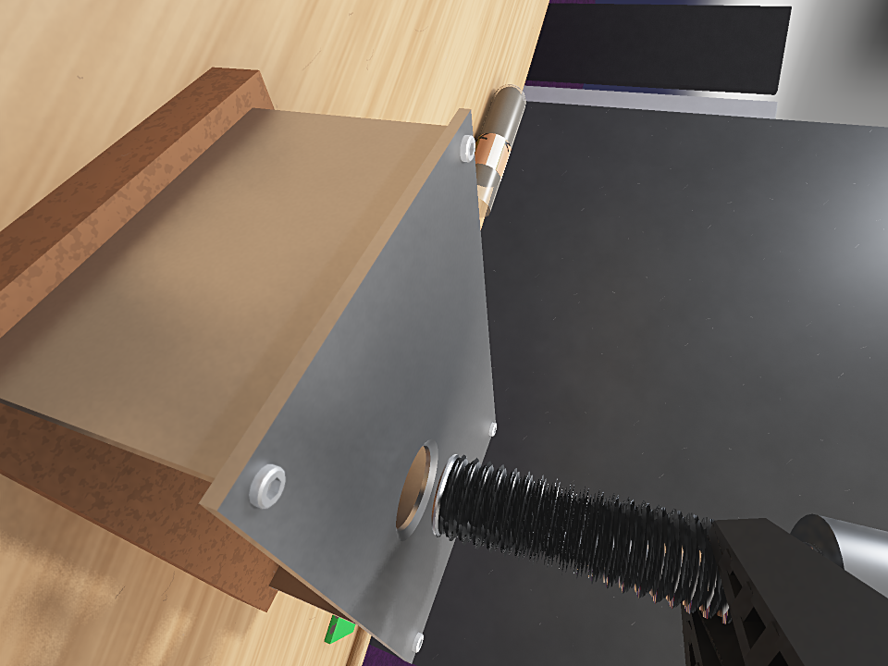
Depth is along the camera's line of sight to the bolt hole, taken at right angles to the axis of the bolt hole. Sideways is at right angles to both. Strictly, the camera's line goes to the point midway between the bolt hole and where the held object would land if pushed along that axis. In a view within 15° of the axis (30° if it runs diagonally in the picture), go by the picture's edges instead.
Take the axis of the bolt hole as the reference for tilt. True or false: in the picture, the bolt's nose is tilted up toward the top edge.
False

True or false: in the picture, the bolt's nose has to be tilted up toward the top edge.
True

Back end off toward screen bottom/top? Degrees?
Toward screen top, 2°

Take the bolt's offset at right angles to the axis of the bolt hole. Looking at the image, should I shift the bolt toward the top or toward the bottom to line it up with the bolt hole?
Shift it toward the bottom of the image.

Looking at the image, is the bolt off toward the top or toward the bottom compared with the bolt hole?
It's off toward the top of the image.
